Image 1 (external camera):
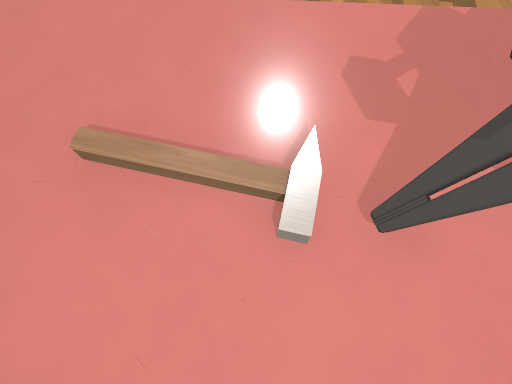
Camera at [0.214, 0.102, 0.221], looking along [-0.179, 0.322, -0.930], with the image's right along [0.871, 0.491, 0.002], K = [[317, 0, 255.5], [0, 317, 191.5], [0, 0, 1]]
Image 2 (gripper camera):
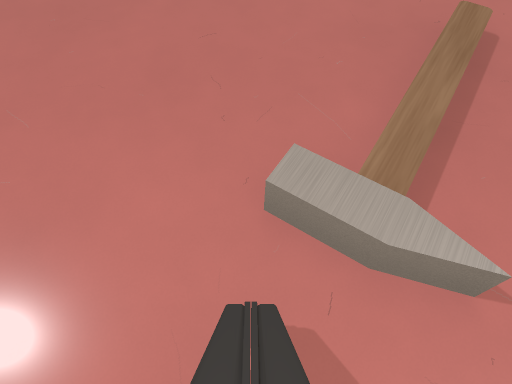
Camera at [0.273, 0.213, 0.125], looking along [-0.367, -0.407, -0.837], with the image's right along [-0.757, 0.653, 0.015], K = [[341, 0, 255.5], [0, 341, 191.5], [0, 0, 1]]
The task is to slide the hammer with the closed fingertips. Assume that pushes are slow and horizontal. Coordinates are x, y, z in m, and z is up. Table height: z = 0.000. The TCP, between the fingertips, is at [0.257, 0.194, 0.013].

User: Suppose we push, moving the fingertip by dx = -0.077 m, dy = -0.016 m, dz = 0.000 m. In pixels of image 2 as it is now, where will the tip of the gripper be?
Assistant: [366, 164]

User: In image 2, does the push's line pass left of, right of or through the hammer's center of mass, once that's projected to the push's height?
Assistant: Left of it

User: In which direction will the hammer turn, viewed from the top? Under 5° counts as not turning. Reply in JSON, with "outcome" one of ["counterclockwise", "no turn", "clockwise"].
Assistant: {"outcome": "clockwise"}
